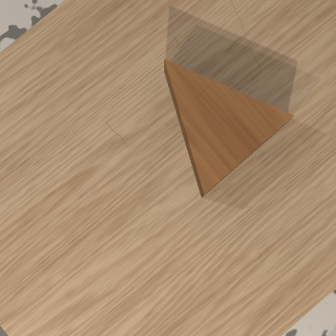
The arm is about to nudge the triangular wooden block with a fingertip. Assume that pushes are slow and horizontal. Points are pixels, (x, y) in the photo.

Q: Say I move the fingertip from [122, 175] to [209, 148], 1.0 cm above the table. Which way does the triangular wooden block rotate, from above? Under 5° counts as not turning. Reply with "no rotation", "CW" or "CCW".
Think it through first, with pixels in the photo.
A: In the photo, it goes mostly right.
The center of mass is at [218, 126].
The push's line passes below the center of mass.
Pushing right, below the center of mass, turns it counterclockwise.
Answer: CCW
